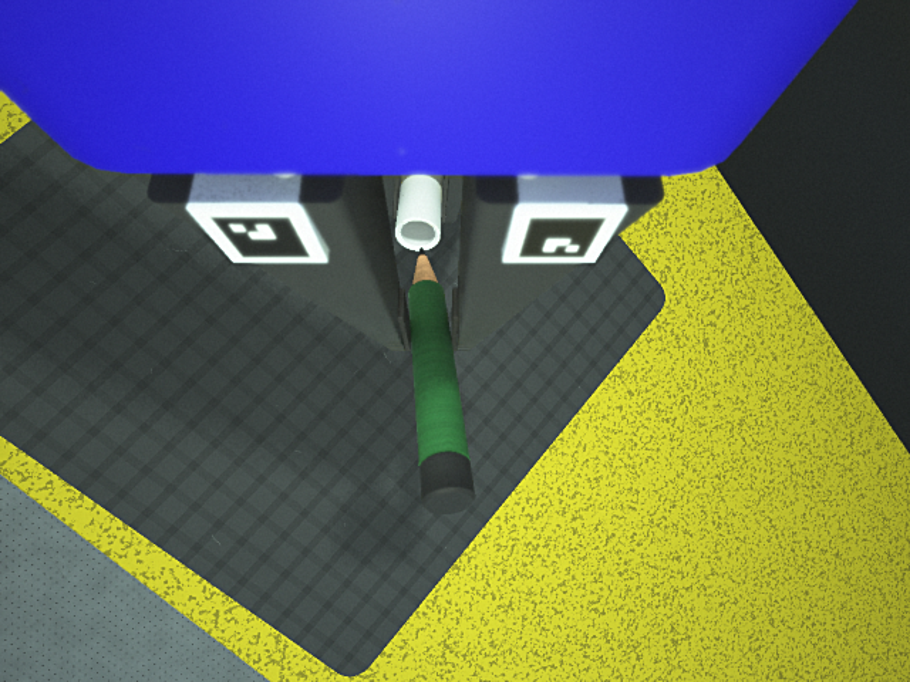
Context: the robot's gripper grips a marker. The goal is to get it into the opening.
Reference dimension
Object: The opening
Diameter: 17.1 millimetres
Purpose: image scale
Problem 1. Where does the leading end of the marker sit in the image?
(421, 248)

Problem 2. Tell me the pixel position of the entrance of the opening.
(417, 235)

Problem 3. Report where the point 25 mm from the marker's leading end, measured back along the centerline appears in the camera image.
(424, 279)

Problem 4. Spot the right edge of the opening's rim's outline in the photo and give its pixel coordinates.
(434, 237)

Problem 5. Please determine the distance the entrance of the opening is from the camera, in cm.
23.0 cm

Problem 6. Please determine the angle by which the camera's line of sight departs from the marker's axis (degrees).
34

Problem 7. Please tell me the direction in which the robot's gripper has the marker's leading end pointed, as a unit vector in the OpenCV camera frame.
[-0.11, -0.71, 0.70]

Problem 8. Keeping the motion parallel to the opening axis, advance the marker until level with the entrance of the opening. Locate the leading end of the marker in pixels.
(422, 237)

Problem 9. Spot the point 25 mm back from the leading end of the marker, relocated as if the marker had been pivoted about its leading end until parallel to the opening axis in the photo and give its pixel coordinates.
(418, 288)

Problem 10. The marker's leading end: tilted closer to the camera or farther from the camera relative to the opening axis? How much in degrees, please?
14° farther

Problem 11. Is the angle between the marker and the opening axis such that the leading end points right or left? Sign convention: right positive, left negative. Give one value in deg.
-6

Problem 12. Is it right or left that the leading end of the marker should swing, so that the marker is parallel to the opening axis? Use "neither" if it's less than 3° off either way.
Right
